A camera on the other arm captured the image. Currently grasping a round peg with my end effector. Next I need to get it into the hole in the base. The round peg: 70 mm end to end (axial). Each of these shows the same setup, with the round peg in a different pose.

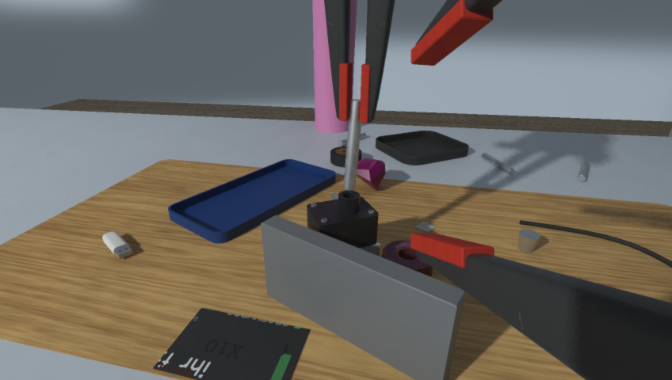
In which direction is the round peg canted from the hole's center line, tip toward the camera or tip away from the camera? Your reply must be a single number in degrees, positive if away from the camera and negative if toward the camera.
-4.8

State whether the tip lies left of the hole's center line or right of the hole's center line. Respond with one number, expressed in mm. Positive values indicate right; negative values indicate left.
0.0

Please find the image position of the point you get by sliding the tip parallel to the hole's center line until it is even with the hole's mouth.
(349, 194)

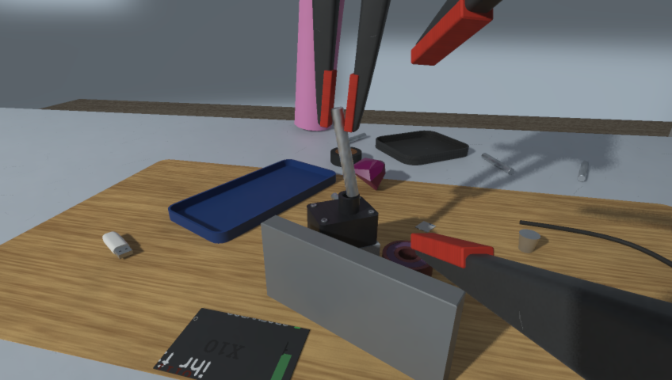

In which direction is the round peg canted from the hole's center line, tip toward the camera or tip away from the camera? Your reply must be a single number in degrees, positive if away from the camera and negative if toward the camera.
-2.8

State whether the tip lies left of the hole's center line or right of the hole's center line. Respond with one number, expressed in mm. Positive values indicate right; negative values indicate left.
3.2

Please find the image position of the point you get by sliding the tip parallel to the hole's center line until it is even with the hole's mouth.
(353, 196)

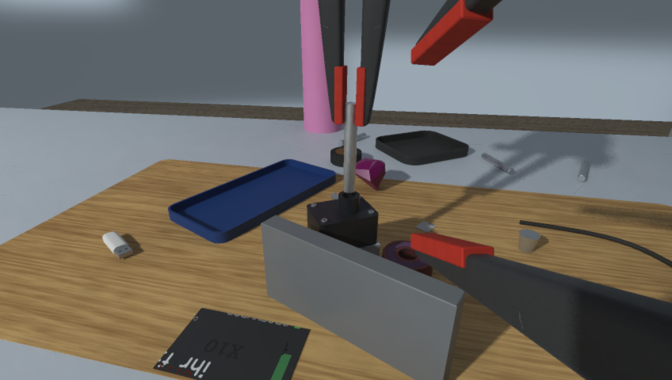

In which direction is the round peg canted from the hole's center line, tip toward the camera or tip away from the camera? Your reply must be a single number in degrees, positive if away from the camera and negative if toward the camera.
0.0

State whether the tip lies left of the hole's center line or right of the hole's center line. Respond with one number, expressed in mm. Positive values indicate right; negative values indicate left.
0.0

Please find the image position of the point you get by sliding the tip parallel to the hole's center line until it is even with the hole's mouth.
(349, 194)

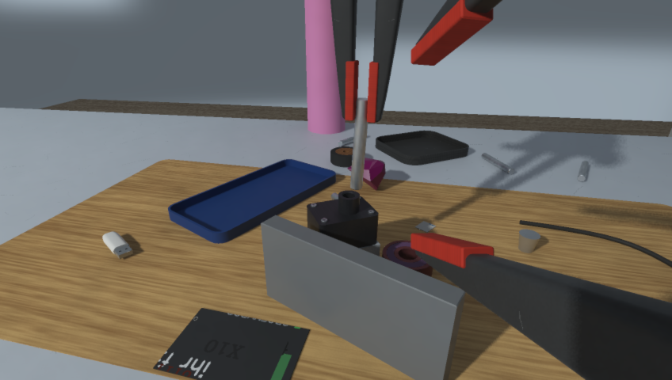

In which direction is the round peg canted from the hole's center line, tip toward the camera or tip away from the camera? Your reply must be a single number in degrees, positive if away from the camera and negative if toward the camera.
1.7

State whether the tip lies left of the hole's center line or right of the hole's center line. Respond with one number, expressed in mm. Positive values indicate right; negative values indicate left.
5.4

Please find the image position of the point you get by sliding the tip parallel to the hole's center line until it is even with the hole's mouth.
(355, 195)

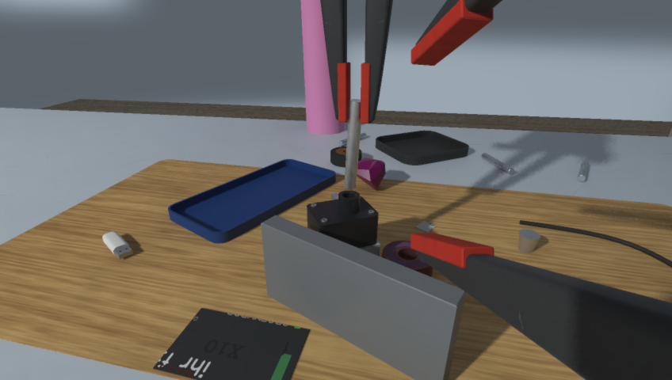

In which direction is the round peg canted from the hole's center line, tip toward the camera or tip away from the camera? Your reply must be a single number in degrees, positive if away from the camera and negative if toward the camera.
3.8

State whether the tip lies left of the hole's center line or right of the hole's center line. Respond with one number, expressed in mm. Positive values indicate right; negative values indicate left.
0.6

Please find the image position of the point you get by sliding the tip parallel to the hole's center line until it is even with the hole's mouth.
(349, 193)

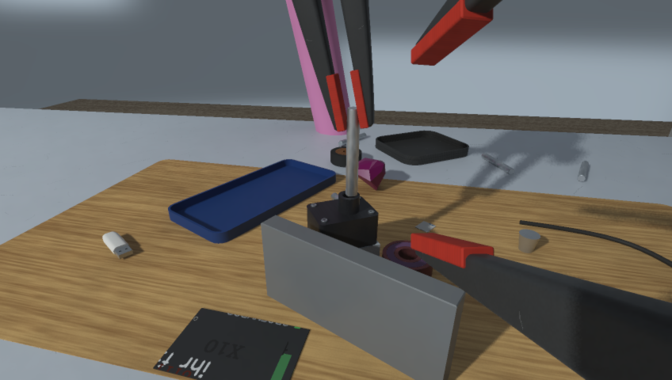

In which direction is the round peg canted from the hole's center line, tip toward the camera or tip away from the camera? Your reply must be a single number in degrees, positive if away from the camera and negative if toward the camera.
1.4

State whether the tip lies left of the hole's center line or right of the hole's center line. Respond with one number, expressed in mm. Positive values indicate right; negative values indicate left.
2.0

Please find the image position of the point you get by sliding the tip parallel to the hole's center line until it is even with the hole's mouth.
(351, 194)

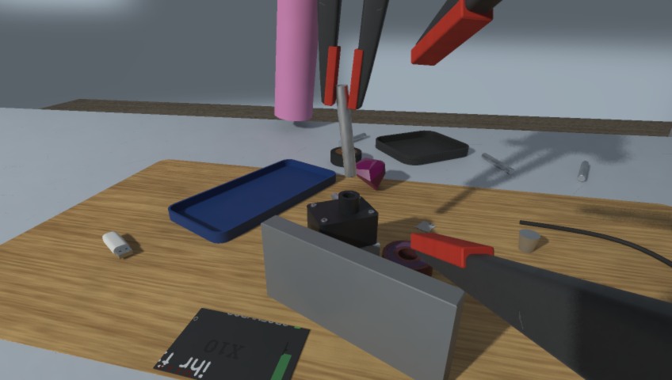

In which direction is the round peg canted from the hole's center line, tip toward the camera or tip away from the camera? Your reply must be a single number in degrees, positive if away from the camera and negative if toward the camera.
-1.7

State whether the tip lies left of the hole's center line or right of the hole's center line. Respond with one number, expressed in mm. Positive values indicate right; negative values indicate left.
1.0

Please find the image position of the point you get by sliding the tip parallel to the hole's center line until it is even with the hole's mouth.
(350, 193)

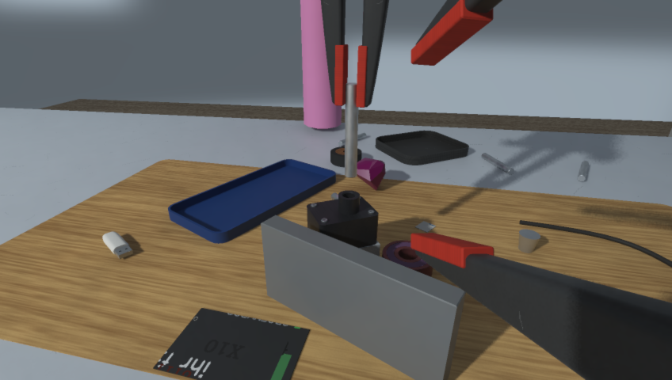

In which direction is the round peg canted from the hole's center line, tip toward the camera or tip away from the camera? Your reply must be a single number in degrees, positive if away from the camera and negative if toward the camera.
-0.9

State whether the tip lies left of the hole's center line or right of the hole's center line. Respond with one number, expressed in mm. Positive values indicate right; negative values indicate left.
0.9

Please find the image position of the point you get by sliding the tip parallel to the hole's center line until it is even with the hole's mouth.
(350, 195)
